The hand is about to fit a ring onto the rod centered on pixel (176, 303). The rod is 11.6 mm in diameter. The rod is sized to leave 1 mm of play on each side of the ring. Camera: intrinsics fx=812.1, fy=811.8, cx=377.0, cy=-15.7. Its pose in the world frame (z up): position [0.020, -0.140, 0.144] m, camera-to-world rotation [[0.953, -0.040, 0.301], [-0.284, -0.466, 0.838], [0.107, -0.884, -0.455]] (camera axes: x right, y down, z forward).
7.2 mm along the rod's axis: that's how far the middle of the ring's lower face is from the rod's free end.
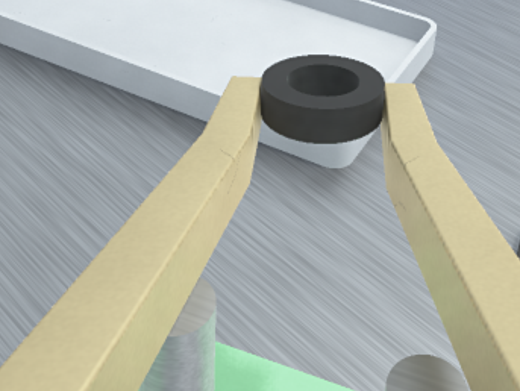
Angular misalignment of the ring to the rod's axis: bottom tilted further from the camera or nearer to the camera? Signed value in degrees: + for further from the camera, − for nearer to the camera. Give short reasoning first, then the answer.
If it were straight, the ring would be seen about 54° from end-on
It's seen about 62° from end-on
Its top leans 62 - 54 = 8° further from the camera, so its bottom points nearer to the camera
So: -8
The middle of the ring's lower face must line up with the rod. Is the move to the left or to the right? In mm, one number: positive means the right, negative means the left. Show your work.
Bottom at [321, 113], rod at [176, 303]
Gap along the axis ≈ 7.2 mm
Pushed straight on, it lands at [319, 144]
Its miss has a component of 132.0 px to the right
Scale that way ≈ 5.92 px/mm
Offset = 132.0 / 5.92 = 22.3 mm
So: -22.3
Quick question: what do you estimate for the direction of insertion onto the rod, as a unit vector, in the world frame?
[0.00, 0.00, -1.00]
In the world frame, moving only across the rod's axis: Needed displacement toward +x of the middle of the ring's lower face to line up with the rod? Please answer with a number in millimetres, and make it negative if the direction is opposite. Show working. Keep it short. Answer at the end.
Move to the right ≈ -22.3 mm, along [0.98, -0.19, 0.00]
Move further from the camera ≈ -38.0 mm, along [0.19, 0.98, 0.00]
x: -22.3 × 0.98 + -38.0 × 0.19 = -29.1 mm
So: -29.1
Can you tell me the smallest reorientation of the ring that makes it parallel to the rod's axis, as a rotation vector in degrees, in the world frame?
[9, 0, 0]
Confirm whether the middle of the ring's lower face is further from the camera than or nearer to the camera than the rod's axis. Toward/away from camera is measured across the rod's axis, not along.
further
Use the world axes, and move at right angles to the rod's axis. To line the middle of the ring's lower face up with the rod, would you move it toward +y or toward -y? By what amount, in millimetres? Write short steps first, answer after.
Move to the right ≈ -22.3 mm, along [0.98, -0.19, 0.00]
Move further from the camera ≈ -38.0 mm, along [0.19, 0.98, 0.00]
y: -22.3 × -0.19 + -38.0 × 0.98 = -33.0 mm
So: 33.0 mm -y
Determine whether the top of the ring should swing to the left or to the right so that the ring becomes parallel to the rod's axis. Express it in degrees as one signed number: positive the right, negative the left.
1
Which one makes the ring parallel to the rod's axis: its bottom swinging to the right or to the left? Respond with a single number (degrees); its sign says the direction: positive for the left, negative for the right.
1
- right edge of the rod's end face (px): [216, 303]
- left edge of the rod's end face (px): [136, 303]
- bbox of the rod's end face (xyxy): [135, 273, 216, 336]
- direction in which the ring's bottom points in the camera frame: [-0.07, 0.94, 0.32]
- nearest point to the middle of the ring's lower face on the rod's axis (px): [176, 268]
